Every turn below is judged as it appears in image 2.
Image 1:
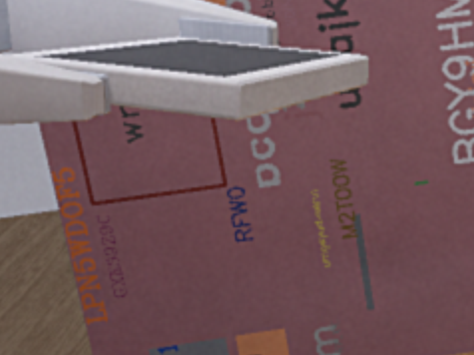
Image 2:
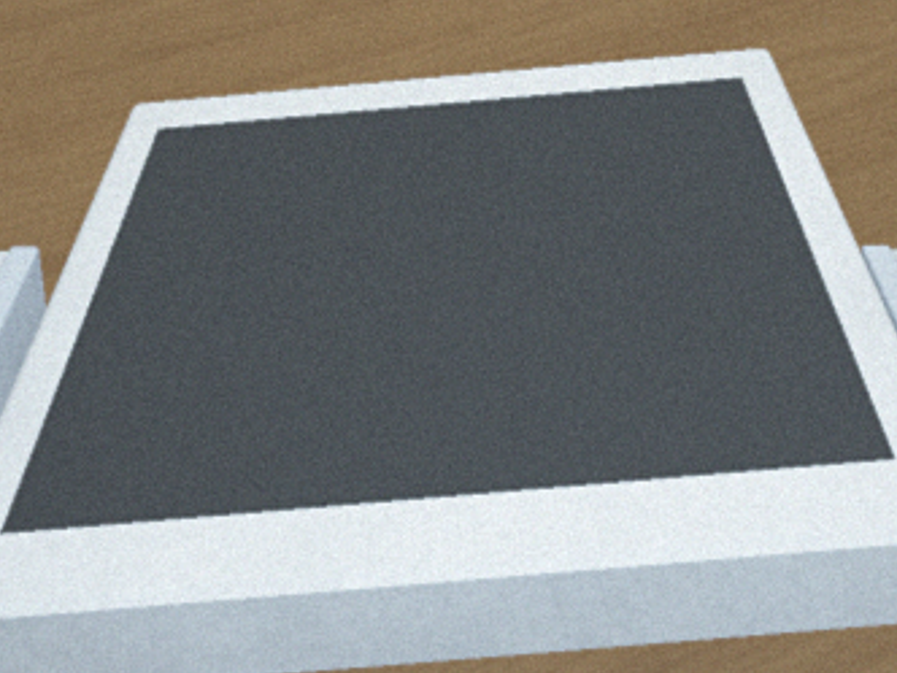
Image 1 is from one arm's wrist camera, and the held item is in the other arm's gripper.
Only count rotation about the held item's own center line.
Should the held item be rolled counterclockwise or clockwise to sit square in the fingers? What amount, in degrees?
6° clockwise
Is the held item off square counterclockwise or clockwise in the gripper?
Counterclockwise
